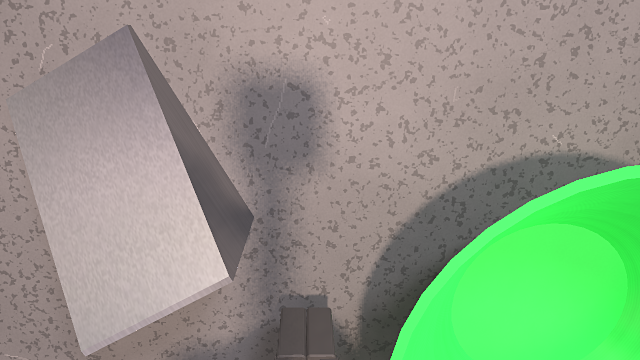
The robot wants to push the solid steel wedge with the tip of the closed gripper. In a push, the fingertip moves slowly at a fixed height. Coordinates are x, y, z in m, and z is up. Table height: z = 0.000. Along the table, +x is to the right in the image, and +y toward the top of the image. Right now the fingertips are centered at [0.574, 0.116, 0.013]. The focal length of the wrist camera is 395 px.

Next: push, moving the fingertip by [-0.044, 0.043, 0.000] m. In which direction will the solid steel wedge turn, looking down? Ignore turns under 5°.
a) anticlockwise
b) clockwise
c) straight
c

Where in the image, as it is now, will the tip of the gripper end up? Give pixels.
[183, 232]

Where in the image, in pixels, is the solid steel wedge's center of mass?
[141, 201]
